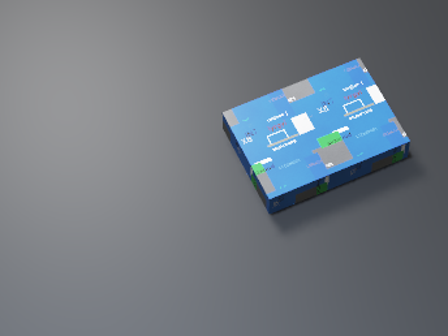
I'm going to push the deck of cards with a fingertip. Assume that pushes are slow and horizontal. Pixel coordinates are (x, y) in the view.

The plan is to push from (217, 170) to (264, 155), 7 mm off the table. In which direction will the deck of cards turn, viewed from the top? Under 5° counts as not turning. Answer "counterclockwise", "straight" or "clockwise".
straight
